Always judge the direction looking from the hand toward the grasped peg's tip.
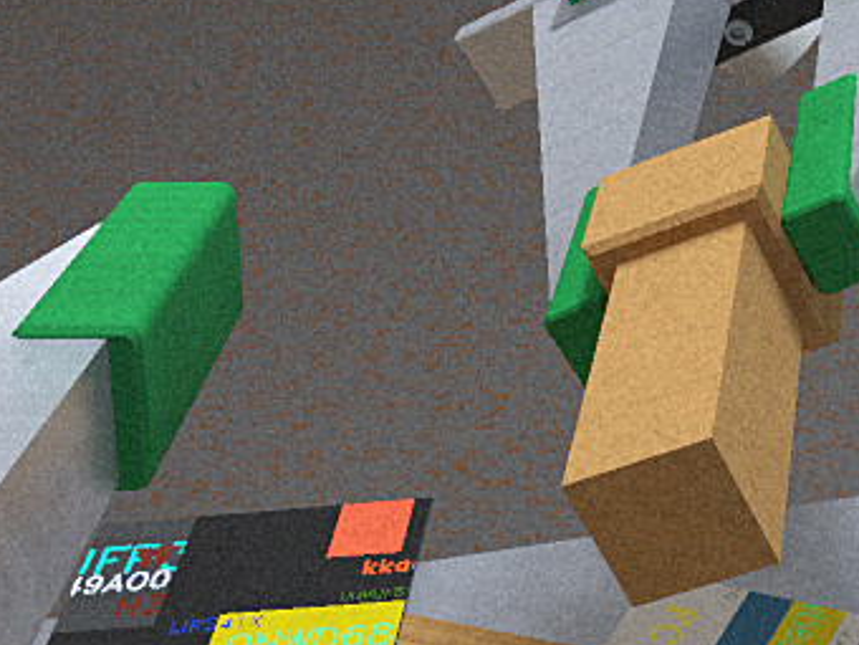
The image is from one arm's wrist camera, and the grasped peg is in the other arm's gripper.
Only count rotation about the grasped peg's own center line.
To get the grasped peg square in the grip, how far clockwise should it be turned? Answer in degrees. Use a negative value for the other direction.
+4.1
